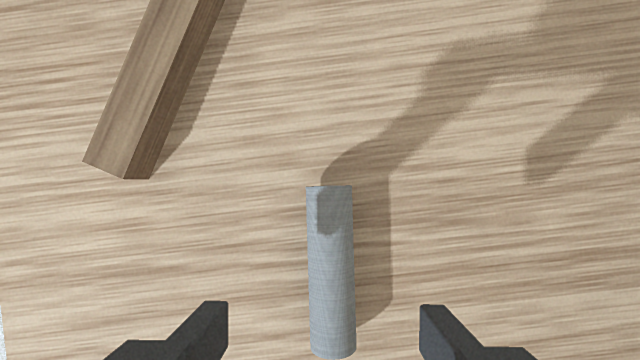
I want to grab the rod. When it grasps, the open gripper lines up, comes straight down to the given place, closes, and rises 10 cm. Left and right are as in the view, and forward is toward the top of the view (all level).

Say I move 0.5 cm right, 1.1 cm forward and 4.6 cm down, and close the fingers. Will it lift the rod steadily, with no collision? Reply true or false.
false

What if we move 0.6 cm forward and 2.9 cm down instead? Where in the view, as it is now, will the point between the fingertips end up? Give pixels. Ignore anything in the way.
(323, 290)

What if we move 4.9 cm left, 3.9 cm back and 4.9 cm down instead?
(246, 349)

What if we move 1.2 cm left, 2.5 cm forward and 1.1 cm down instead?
(299, 265)

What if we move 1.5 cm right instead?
(353, 325)

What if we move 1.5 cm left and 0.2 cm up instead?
(290, 327)

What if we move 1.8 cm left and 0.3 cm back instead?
(285, 332)
